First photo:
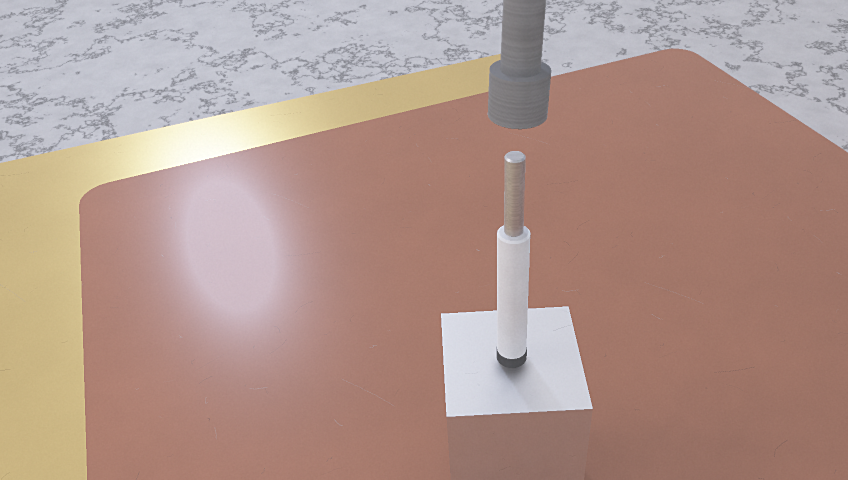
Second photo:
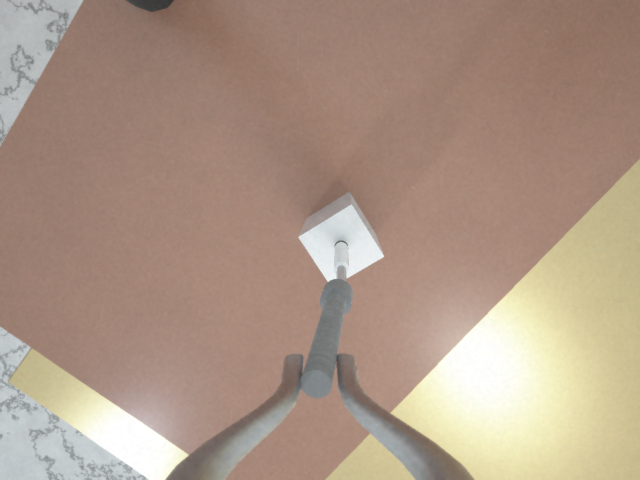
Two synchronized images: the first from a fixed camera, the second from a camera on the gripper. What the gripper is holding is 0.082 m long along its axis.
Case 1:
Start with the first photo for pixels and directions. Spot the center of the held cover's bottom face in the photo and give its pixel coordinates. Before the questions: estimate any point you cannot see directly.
[517, 116]
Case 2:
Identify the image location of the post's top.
[515, 155]
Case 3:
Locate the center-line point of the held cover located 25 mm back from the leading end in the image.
[523, 22]
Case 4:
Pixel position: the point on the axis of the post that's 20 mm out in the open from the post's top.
[516, 88]
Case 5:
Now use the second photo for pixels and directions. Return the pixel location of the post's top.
[341, 284]
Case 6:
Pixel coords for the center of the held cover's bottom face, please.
[337, 292]
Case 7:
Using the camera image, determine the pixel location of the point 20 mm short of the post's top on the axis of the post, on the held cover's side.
[341, 298]
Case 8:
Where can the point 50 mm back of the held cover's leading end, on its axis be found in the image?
[327, 338]
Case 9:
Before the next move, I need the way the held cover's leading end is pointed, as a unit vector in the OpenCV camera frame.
[0.13, -0.22, 0.97]
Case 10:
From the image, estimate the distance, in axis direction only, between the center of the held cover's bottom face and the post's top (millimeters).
11.0 mm
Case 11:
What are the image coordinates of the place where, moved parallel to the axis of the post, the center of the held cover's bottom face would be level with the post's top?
[338, 285]
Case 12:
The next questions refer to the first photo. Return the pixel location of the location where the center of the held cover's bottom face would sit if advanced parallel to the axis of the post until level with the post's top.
[516, 151]
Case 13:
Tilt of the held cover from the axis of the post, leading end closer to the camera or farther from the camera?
Closer
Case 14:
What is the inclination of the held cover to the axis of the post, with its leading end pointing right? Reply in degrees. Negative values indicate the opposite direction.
-2
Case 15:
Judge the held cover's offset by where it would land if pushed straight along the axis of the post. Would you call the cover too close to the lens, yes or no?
No
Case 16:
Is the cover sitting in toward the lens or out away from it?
out
